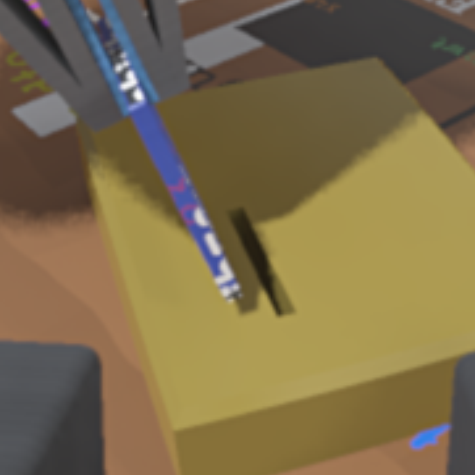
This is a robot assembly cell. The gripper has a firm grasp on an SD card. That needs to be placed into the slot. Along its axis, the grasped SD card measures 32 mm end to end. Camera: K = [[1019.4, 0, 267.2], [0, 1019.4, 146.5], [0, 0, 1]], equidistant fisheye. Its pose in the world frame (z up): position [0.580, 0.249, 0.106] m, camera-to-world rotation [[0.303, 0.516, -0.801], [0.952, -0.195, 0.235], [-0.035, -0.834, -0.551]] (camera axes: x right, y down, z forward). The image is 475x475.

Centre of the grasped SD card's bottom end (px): [211, 244]
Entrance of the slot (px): [259, 258]
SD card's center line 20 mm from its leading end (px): [155, 133]
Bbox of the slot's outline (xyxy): [225, 207, 296, 317]
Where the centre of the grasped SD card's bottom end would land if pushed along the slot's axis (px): [213, 267]
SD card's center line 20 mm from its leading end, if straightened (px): [200, 120]

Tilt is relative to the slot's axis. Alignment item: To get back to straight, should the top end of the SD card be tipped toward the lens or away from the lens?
The top end should be tipped 3° away from the lens.

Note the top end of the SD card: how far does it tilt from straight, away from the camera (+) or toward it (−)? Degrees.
-3°

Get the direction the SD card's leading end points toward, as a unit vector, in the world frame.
[0.02, 0.29, -0.96]

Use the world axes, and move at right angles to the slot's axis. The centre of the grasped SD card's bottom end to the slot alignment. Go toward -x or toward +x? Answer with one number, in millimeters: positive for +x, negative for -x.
0.3

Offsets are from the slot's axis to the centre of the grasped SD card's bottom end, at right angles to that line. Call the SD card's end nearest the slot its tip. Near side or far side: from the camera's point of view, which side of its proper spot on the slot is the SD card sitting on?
Near side

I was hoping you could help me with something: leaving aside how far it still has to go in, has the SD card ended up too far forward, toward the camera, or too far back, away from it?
forward

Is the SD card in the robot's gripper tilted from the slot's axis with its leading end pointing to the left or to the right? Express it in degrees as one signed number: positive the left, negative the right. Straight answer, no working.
-17

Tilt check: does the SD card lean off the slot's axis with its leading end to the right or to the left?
Right

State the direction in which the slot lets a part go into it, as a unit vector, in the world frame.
[0.00, 0.00, -1.00]

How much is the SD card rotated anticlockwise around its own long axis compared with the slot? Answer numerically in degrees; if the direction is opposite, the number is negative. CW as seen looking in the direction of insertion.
0

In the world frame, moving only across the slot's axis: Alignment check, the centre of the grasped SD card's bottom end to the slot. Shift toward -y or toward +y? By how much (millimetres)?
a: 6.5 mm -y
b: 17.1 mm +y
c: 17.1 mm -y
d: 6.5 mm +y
d
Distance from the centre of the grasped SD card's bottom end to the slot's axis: 6.5 mm
